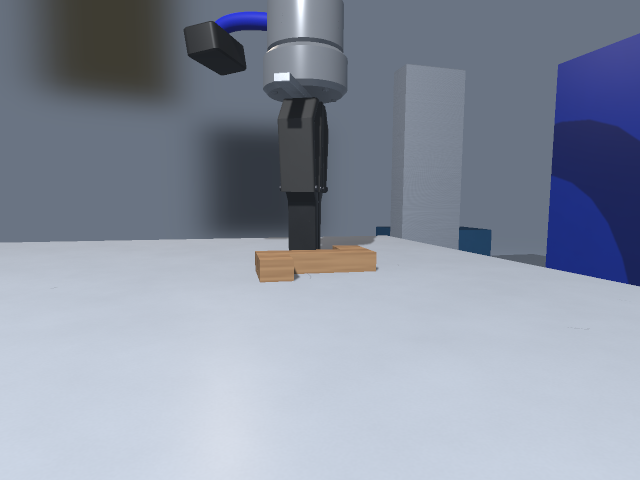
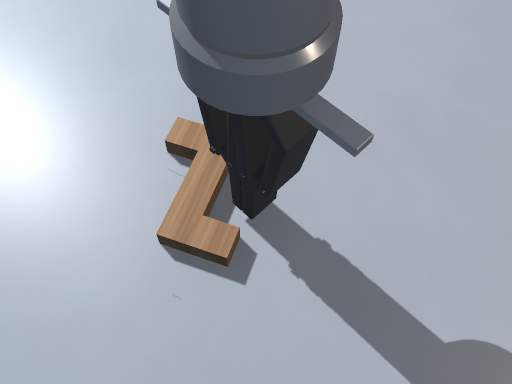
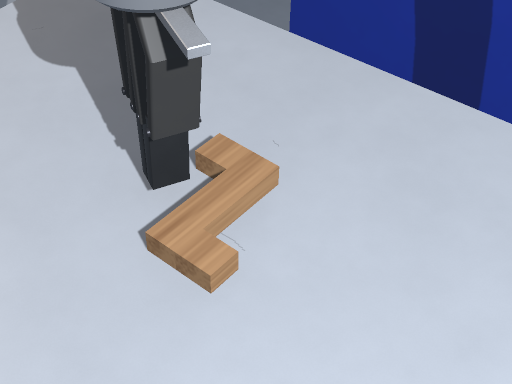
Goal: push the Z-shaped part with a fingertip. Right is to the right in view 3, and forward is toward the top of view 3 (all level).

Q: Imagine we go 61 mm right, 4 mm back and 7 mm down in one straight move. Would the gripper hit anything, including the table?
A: Yes
